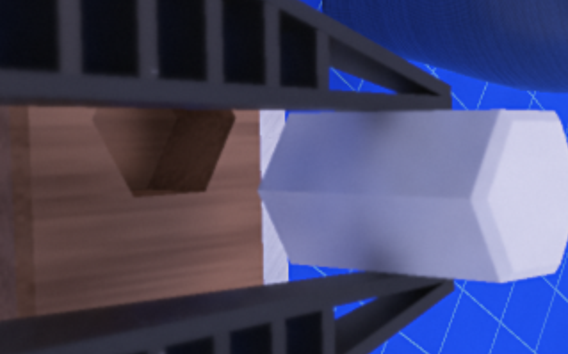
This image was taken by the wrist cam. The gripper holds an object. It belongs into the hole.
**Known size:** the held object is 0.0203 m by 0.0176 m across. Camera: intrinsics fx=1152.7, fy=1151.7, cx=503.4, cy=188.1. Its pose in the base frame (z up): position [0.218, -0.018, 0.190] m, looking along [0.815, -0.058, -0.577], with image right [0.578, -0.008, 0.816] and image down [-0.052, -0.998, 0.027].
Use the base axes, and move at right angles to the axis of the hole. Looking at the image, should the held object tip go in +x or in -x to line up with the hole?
-x

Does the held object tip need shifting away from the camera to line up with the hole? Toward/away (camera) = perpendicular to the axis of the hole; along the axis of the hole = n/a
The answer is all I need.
No

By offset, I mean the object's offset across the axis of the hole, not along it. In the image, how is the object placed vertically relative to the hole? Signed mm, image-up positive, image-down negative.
-8.2 mm

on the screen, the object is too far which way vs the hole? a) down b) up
a

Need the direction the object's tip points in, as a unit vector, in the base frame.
[0.00, 0.00, -1.00]

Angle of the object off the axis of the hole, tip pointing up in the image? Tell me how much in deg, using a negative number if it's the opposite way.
0

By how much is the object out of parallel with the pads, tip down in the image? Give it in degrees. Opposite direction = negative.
-1

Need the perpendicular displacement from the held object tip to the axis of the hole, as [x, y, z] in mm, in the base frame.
[-6.1, 8.4, 0.0]

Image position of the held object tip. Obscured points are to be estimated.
[314, 186]

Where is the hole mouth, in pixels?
[168, 118]

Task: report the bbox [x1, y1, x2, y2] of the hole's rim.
[96, 40, 232, 196]

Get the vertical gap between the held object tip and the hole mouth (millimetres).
19.1 mm

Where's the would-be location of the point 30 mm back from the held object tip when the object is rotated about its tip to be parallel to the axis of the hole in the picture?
[519, 194]

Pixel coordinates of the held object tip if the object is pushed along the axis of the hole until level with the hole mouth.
[207, 182]
